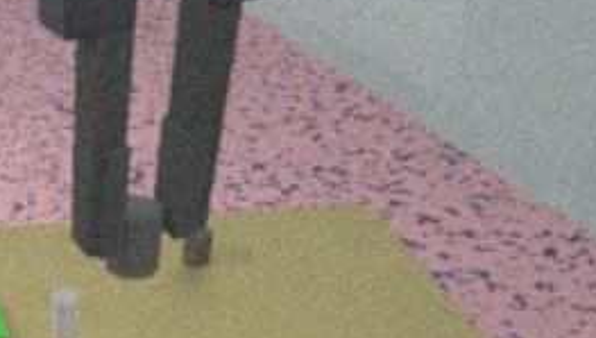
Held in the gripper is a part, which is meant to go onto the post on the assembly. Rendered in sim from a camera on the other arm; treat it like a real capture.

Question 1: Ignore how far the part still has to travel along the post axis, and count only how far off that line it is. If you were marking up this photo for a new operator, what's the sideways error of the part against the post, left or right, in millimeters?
Right, 23 mm

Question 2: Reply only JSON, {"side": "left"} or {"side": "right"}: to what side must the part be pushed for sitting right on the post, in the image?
{"side": "left"}

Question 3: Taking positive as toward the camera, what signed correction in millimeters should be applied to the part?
+18 mm

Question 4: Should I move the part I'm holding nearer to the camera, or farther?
I should move it nearer.

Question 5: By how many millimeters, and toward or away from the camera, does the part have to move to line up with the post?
18 mm toward the camera.
